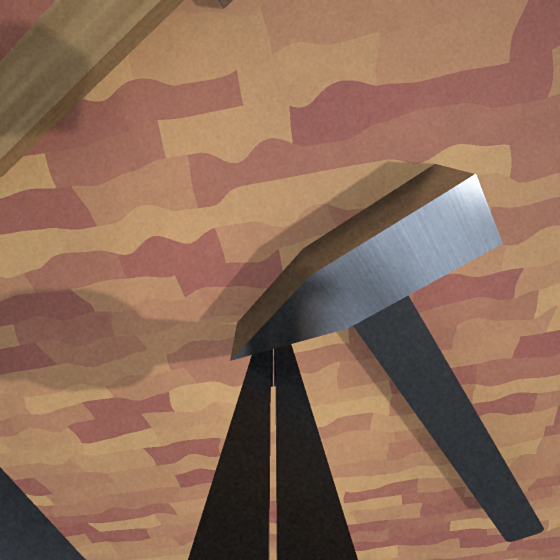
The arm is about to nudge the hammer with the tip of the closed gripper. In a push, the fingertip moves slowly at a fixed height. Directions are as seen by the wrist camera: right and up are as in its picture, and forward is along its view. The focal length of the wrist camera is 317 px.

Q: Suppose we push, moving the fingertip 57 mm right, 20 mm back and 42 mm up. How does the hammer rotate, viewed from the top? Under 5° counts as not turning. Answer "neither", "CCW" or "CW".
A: neither

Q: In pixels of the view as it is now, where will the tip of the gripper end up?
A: (404, 267)

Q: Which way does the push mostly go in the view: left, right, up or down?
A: right

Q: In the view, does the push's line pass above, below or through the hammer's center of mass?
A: Through it

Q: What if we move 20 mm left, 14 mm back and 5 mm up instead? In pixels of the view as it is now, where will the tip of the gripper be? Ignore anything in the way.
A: (228, 349)

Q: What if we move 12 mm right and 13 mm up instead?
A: (297, 326)
